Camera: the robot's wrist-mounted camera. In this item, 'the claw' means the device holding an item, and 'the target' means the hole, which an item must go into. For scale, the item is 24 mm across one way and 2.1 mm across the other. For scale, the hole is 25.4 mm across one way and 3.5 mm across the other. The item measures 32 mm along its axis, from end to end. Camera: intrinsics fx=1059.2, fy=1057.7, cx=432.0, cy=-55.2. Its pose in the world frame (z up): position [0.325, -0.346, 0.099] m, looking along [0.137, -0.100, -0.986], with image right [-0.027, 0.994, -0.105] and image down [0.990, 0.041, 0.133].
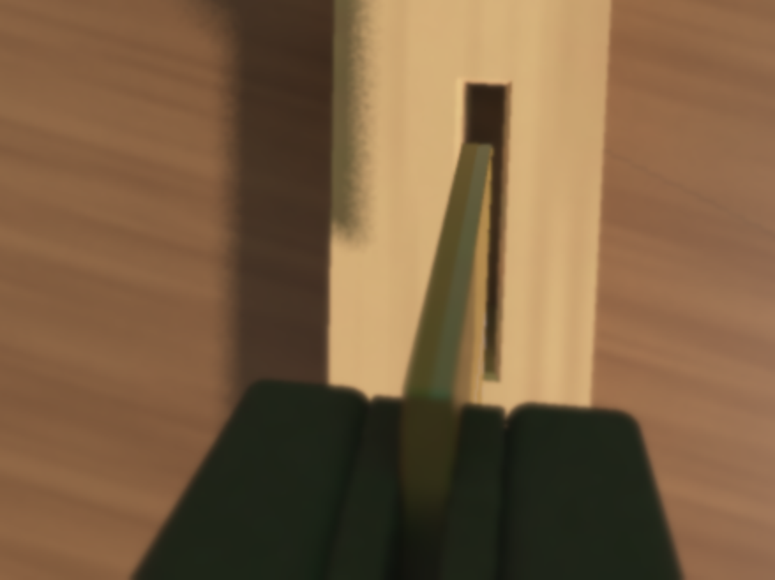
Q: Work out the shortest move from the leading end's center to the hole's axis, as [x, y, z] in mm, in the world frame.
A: [-0.2, -0.2, 0.0]
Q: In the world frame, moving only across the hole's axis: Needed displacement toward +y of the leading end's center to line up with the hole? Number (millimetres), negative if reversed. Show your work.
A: Move to the right ≈ -0.2 mm, along [0.11, 0.99, 0.00]
Move away from the viewer ≈ -0.2 mm, along [0.99, -0.11, 0.00]
y: -0.2 × 0.99 + -0.2 × -0.11 = -0.2 mm
So: -0.2
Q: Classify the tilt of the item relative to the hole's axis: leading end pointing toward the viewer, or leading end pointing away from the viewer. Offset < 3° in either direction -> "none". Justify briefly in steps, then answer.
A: If it were straight, the item would be seen about 27° from end-on
It's seen about 27° from end-on
Its back end leans 27 - 27 = 0°
So: none
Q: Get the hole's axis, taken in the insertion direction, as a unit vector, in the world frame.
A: [0.00, 0.00, -1.00]
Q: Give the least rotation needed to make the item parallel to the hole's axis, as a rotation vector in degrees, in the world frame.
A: [0, 0, 0]
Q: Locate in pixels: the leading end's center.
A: (471, 303)
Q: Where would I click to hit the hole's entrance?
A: (478, 232)
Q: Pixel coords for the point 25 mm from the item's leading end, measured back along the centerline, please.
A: (436, 542)
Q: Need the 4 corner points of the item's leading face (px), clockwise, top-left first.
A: (462, 142), (491, 144), (480, 458), (451, 456)
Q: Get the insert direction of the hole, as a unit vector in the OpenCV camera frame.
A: [0.10, -0.13, 0.99]
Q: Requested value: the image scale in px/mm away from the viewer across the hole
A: 11.4
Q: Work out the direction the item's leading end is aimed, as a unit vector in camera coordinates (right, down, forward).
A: [0.10, -0.13, 0.99]
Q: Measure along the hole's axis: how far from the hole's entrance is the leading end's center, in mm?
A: 12.3 mm
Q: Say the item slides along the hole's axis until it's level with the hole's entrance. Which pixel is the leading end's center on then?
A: (481, 235)
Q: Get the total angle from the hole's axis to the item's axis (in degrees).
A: 0°
